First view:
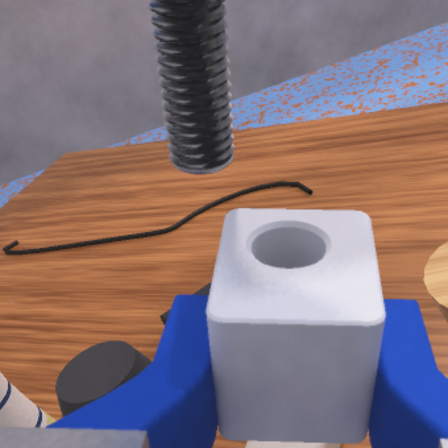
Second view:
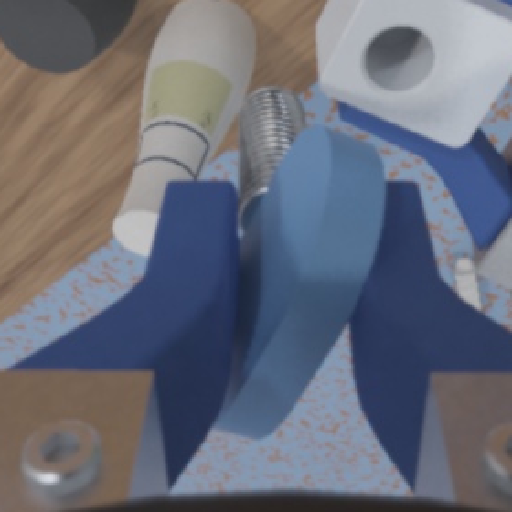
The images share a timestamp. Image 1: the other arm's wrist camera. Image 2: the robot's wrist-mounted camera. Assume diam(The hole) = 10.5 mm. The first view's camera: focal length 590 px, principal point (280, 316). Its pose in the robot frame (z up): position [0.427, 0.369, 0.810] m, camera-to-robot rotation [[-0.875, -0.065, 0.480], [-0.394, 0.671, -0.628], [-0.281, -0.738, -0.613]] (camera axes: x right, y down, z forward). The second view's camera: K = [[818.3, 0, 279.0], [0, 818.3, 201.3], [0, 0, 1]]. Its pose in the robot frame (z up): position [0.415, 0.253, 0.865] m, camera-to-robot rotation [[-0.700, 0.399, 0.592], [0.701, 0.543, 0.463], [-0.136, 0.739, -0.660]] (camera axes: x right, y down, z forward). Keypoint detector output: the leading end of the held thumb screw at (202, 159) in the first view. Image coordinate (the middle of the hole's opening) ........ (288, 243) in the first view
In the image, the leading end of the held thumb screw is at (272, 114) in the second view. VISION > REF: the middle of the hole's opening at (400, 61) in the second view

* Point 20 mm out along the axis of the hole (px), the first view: (290, 99)
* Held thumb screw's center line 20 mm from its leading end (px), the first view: (189, 18)
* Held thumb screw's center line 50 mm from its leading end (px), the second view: (285, 358)
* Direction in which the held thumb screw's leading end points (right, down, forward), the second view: [-0.03, -0.56, 0.83]
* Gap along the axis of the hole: 5.1 mm
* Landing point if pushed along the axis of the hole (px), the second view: (272, 99)
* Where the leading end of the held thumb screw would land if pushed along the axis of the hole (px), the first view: (205, 189)
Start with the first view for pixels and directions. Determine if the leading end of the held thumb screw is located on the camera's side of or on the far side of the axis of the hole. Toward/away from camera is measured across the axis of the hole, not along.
Far side
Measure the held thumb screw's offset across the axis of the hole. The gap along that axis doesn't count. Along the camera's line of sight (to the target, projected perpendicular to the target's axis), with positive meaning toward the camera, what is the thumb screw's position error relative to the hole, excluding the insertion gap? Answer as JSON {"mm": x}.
{"mm": -16.1}
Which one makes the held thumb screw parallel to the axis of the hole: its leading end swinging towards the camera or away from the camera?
Towards
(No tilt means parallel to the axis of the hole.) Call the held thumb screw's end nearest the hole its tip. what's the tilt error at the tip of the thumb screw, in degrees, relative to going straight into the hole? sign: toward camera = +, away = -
-3°
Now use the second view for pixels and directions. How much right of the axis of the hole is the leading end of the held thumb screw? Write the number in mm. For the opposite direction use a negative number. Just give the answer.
-19.6
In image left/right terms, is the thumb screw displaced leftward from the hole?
Yes
